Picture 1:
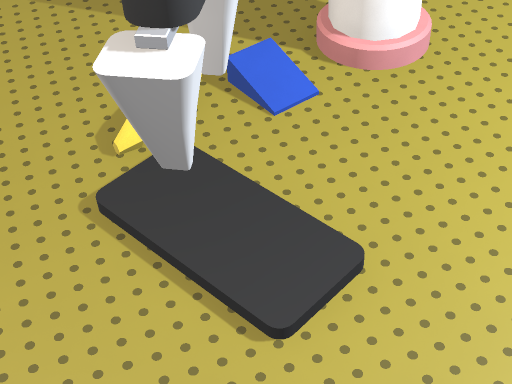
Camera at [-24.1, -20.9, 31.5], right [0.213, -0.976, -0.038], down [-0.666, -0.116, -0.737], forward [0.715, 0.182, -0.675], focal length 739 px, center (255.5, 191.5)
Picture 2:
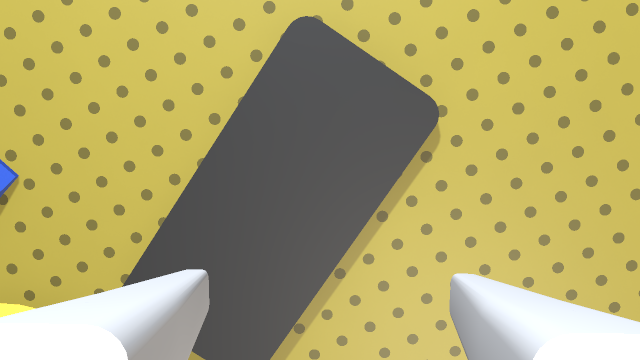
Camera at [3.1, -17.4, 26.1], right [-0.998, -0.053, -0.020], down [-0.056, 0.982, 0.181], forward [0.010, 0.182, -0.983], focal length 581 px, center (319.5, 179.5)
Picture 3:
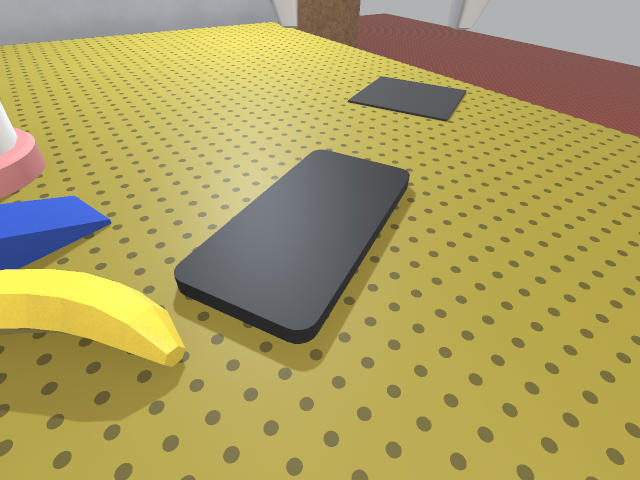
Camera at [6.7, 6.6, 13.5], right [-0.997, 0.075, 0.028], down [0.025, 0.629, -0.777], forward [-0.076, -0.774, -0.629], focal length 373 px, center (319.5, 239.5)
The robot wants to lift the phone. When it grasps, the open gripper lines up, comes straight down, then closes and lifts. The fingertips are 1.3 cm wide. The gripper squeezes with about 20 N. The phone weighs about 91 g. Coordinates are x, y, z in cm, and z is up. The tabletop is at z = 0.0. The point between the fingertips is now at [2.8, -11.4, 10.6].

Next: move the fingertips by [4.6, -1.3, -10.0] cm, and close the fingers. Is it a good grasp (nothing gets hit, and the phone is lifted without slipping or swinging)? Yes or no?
No

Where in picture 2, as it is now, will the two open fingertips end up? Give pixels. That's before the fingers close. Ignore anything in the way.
[154, 174] and [305, 176]

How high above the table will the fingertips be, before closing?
0.6 cm

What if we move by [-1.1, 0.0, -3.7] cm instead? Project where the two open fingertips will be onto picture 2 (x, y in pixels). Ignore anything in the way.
[263, 252] and [461, 255]

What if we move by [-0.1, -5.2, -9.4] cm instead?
[259, 93] and [419, 95]
